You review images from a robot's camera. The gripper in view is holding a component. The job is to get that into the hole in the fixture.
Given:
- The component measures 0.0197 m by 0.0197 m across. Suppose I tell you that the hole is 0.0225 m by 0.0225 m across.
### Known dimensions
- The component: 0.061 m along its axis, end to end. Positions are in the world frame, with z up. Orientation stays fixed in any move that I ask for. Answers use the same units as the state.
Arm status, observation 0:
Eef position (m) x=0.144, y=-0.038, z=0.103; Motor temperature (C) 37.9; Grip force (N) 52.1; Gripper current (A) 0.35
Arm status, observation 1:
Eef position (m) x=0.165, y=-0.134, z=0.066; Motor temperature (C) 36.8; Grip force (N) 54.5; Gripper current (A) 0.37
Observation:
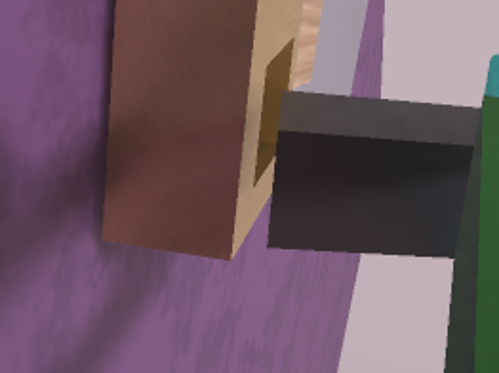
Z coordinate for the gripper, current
0.066
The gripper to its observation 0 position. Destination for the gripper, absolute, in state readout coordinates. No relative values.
x=0.144, y=-0.038, z=0.103
